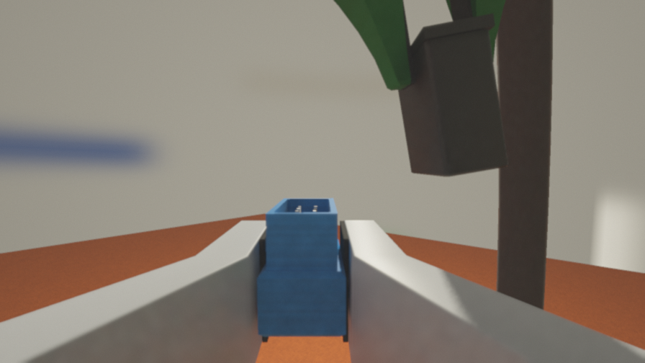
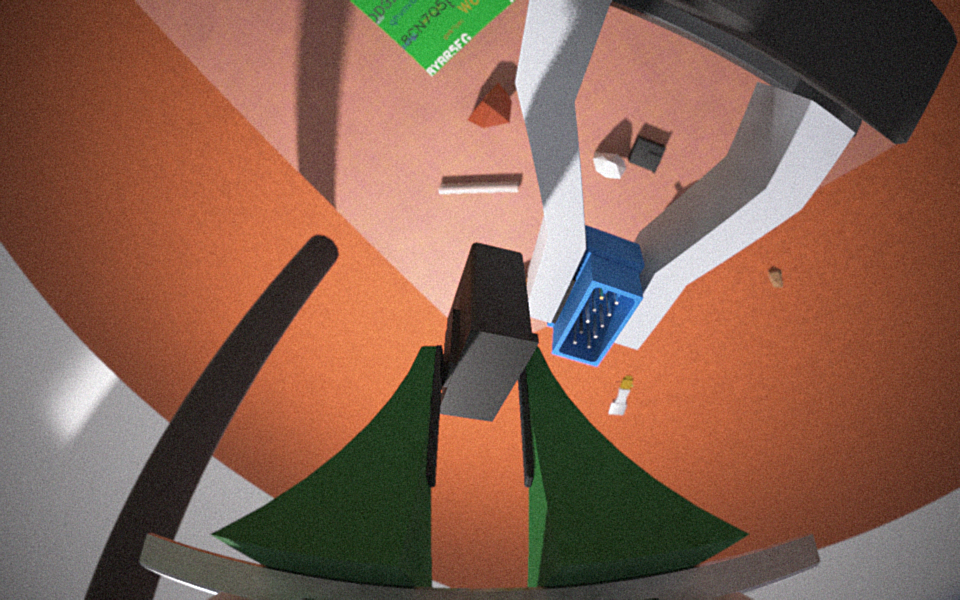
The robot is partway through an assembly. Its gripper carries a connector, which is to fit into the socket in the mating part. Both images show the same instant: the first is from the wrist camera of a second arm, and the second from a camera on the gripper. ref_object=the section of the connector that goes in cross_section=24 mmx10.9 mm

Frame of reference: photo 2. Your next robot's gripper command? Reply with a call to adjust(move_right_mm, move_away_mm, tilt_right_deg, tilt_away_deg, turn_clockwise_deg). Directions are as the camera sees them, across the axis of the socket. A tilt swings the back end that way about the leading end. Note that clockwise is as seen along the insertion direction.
adjust(27.3, 16.3, -9, -3, -2)

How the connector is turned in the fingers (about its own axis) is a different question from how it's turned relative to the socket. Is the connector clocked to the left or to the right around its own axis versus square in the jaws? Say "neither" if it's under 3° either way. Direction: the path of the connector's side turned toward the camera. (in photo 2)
Right

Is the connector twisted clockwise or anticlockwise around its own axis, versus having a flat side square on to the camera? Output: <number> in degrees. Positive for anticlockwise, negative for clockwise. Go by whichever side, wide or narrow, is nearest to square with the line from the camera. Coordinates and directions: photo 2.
-16

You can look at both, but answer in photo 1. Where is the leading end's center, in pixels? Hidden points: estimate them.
(451, 170)

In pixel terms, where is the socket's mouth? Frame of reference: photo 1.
(305, 204)

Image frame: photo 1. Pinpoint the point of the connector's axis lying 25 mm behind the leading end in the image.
(432, 49)

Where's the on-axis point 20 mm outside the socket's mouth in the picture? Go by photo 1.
(305, 118)

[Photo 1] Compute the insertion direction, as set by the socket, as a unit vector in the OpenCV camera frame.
[0.00, 1.00, 0.05]

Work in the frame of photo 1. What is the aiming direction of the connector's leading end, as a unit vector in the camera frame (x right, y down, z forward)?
[0.17, 0.98, 0.05]

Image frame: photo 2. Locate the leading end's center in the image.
(482, 289)

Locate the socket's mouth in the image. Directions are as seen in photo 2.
(595, 327)

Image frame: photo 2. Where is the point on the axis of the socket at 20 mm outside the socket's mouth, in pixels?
(597, 389)

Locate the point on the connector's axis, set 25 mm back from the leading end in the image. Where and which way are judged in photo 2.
(483, 382)

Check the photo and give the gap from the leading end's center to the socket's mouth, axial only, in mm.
8.0 mm

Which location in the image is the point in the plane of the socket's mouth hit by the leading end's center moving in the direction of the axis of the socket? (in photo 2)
(487, 268)

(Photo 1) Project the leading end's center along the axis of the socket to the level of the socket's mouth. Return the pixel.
(450, 208)

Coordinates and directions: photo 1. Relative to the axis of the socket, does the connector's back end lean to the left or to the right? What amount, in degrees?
Left, 10°

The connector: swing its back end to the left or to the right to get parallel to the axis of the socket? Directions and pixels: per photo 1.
Right

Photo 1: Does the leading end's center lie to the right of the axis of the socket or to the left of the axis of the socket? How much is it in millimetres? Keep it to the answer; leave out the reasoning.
Right, 31.7 mm

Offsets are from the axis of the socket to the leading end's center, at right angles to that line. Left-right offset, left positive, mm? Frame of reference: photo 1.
-31.7 mm
